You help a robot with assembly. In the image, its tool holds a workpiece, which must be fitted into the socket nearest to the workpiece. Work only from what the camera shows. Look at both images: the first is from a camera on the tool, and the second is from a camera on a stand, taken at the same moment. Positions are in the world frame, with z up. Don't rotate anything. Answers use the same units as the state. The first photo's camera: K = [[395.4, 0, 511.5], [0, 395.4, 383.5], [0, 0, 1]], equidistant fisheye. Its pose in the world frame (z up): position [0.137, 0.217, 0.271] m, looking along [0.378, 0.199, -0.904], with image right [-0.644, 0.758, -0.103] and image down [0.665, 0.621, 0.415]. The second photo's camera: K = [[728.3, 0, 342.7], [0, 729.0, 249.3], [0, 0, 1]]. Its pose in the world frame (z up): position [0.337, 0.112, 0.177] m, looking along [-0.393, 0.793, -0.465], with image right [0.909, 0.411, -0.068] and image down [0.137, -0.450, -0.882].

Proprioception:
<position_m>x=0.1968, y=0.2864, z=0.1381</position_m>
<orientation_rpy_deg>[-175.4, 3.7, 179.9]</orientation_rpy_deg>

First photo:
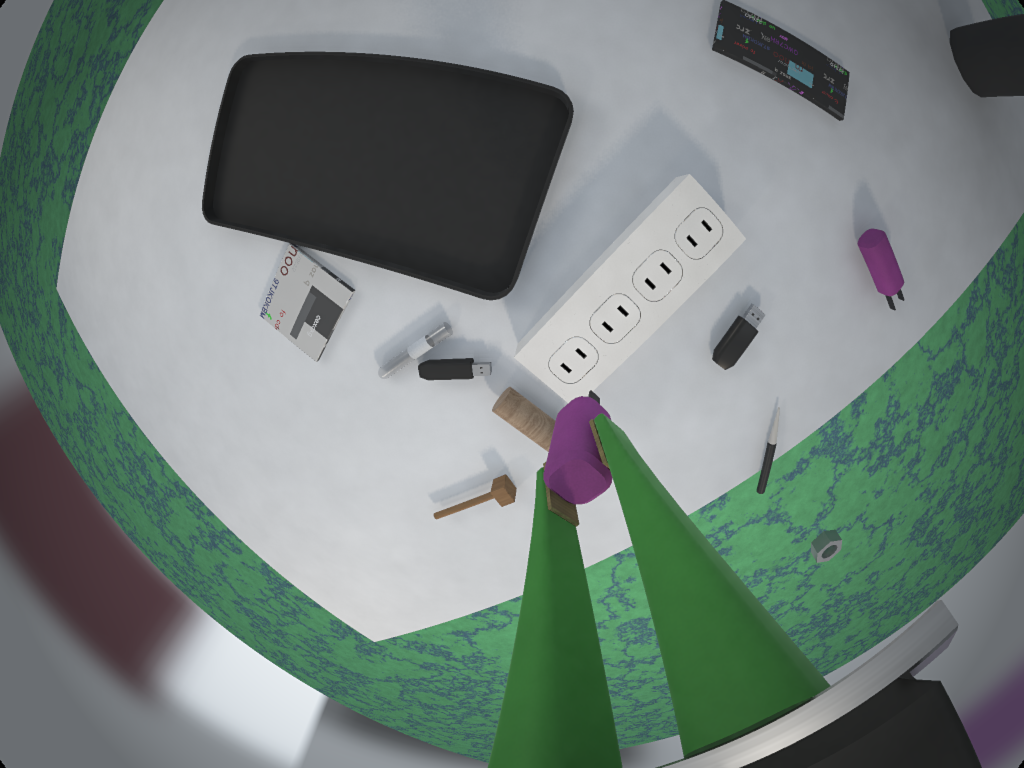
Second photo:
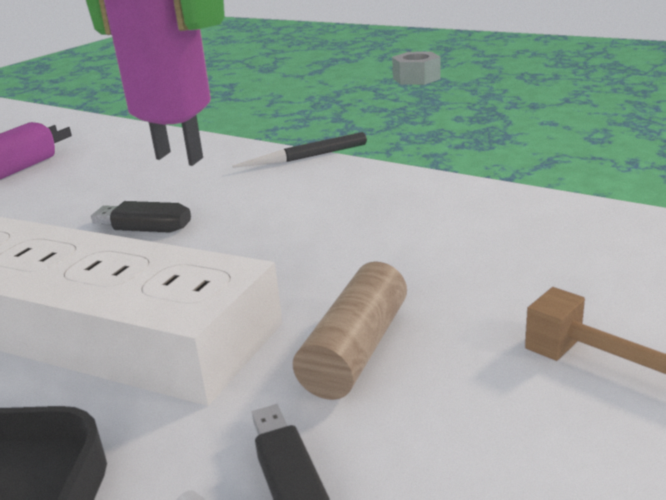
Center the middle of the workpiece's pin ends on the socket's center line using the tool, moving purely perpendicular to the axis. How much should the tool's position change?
x=-0.0013, y=-0.0071, z=0.0000

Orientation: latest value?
[-175.4, 3.7, 179.9]
